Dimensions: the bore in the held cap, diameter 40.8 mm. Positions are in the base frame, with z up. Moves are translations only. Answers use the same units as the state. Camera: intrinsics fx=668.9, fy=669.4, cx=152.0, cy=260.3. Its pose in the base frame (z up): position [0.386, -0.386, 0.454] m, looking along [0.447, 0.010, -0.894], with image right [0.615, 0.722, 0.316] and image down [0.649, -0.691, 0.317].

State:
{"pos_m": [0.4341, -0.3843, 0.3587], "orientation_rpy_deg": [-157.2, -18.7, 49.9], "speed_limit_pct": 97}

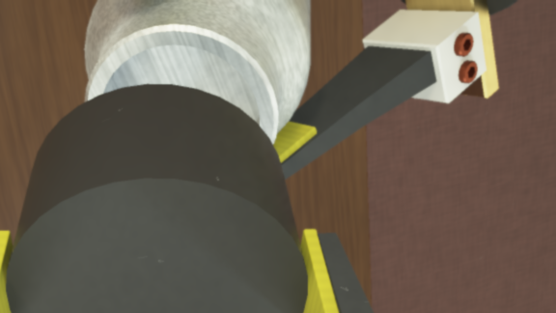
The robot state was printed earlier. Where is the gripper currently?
[0.4341, -0.3843, 0.3587]
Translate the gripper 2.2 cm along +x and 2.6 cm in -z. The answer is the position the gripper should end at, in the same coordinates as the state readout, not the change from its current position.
[0.4561, -0.3843, 0.3327]
